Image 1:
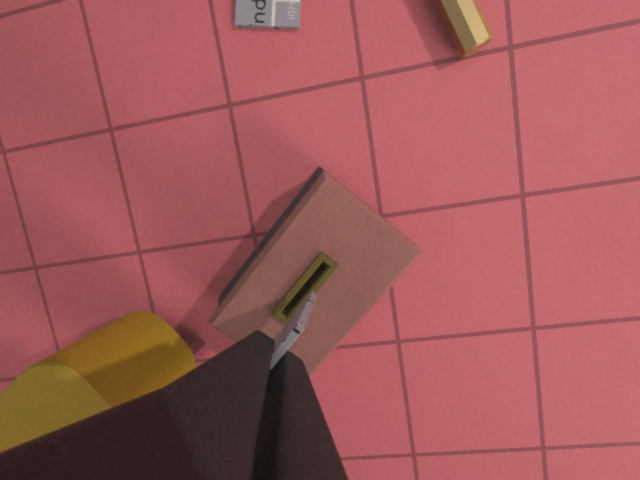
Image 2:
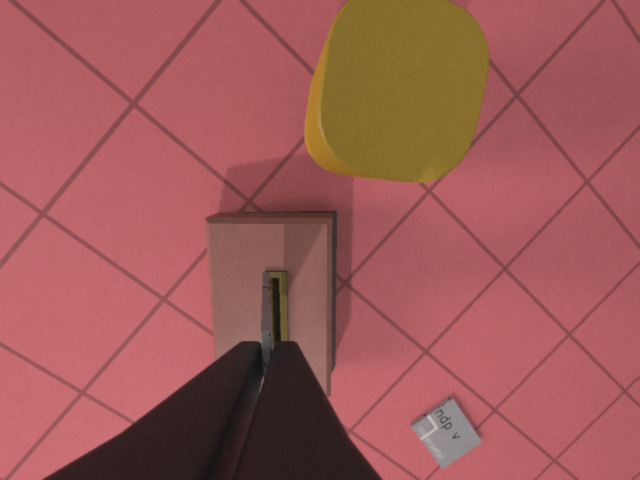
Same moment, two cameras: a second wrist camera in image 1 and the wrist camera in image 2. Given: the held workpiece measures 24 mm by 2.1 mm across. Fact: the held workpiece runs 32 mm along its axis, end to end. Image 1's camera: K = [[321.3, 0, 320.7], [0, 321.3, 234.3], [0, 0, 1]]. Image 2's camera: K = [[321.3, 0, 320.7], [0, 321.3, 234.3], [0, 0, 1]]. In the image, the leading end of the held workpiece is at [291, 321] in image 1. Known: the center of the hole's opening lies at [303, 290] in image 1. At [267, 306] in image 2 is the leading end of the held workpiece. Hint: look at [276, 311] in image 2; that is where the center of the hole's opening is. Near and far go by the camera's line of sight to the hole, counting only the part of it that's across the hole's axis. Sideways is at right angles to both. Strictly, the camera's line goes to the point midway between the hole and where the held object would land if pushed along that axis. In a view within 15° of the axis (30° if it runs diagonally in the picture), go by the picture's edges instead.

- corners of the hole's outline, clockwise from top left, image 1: [322, 262], [328, 266], [285, 317], [280, 313]
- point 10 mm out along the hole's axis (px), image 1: [302, 303]
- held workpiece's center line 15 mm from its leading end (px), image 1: [282, 338]
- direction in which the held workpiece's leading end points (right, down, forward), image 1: [0.07, -0.04, 1.00]
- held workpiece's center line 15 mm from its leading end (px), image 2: [267, 334]
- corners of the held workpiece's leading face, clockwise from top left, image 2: [262, 272], [269, 271], [272, 339], [266, 339]
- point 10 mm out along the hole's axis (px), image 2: [271, 324]
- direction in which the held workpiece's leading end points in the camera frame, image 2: [-0.16, -0.29, 0.94]
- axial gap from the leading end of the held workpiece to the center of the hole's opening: 0.0111 m
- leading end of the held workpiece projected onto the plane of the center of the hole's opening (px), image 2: [273, 293]
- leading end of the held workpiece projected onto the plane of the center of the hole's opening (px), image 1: [294, 305]
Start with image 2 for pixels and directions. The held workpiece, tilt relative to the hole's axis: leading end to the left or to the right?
left
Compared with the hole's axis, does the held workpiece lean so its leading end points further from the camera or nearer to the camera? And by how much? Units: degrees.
1° nearer
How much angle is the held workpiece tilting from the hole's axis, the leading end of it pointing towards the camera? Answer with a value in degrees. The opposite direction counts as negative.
1
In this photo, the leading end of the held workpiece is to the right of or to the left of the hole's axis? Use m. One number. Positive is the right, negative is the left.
-0.0033
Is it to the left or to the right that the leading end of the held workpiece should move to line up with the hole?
right
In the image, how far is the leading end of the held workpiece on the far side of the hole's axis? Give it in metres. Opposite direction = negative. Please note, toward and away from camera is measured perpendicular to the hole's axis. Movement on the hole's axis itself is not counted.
-0.0059
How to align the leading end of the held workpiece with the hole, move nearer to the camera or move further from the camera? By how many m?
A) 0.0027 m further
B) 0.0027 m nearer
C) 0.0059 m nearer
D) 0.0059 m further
D
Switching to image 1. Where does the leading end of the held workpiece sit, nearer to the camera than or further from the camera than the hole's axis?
further
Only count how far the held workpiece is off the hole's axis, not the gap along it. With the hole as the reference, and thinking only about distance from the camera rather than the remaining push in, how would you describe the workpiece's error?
Further from the camera than the target
